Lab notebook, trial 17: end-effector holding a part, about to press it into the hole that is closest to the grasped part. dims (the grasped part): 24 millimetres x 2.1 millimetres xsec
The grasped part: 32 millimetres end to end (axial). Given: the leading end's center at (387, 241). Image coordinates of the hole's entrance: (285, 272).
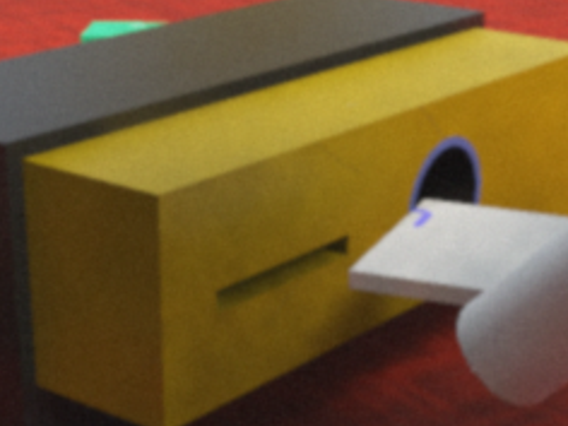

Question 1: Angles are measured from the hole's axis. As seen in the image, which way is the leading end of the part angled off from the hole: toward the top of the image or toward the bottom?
bottom
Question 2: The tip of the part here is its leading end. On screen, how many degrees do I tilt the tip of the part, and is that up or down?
6°, up
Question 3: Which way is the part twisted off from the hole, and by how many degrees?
Counterclockwise, 3°
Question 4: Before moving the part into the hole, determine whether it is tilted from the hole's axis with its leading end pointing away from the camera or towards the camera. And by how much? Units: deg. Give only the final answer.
12° towards
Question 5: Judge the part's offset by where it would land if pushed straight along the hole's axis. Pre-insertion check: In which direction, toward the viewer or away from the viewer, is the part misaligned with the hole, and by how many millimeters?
Away from the viewer, 5 mm
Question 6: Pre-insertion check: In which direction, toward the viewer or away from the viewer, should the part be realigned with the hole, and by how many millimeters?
Toward the viewer, 5 mm
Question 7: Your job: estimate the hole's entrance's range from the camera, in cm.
17.4 cm
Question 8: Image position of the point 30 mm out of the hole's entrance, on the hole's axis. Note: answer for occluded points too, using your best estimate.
(510, 336)
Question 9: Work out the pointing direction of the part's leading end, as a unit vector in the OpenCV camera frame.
[-0.91, -0.16, 0.38]
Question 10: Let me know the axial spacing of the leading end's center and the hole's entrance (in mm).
9
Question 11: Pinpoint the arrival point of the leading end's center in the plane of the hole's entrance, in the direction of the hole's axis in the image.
(324, 224)
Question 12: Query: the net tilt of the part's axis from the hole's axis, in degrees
14
